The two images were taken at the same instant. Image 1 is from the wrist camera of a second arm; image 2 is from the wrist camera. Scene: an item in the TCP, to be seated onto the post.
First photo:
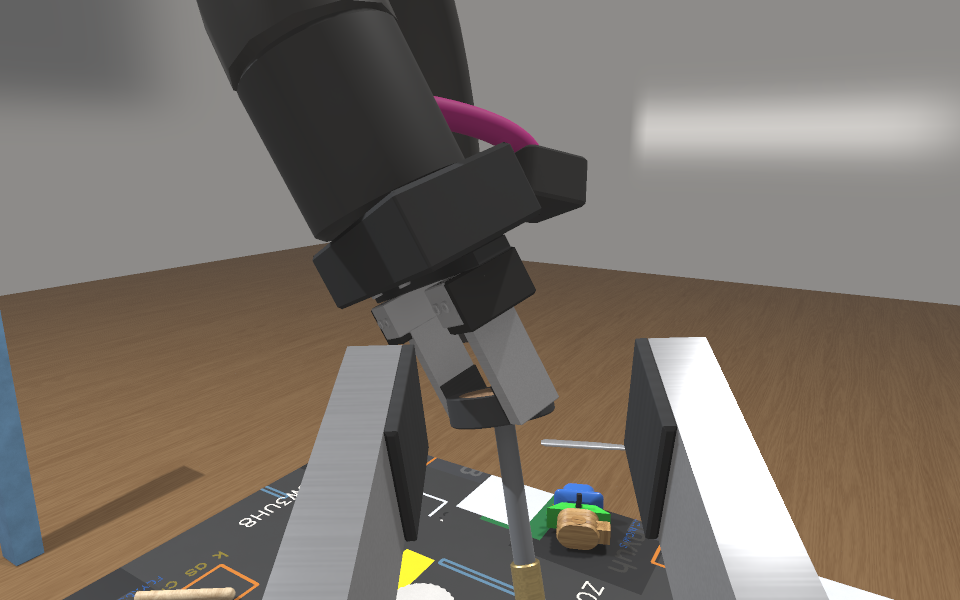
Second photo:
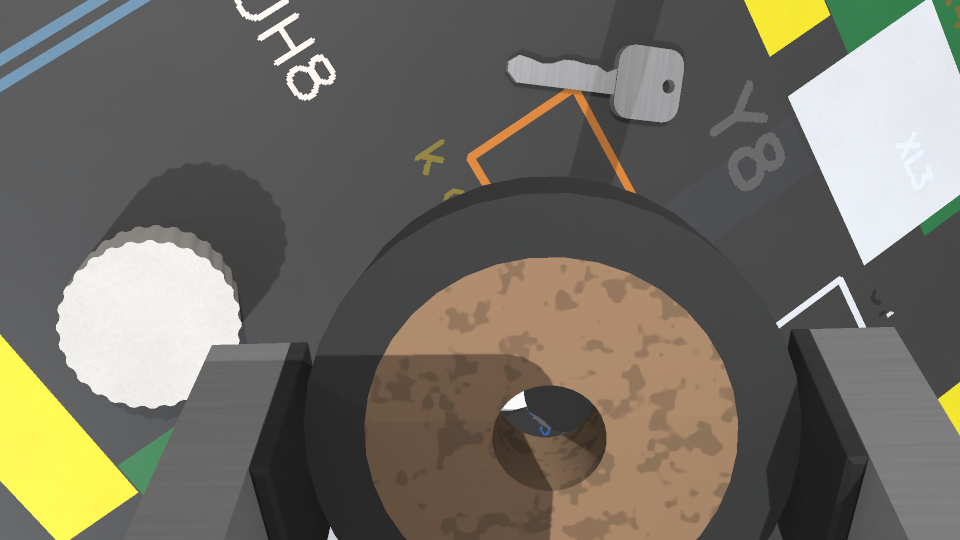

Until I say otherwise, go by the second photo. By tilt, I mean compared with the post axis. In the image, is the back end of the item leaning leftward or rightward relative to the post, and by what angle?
Rightward, 5°

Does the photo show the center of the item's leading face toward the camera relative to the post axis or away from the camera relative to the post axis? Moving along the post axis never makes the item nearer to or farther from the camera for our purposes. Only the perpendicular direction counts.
Toward

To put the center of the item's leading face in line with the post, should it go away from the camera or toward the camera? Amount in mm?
0.7 mm away

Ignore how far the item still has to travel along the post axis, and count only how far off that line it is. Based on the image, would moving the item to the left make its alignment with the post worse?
Yes

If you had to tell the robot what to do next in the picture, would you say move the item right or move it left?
I'd say move it right.

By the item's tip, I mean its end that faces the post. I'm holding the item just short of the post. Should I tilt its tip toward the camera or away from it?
Away from the camera.

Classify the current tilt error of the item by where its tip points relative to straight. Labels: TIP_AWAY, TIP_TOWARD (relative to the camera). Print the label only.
TIP_TOWARD
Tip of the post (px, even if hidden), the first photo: (504, 423)
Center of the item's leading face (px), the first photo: (502, 417)
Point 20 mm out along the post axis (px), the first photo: (497, 378)
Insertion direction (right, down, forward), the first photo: [0.14, 0.98, -0.14]
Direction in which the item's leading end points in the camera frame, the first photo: [0.17, 0.98, -0.05]
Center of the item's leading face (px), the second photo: (545, 391)
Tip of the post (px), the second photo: (565, 392)
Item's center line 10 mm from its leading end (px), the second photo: (548, 428)
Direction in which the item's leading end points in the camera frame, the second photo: [0.05, -0.24, 0.97]
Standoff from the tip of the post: 2.5 mm
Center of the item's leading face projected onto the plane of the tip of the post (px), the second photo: (546, 384)
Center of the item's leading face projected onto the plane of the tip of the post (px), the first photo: (503, 423)
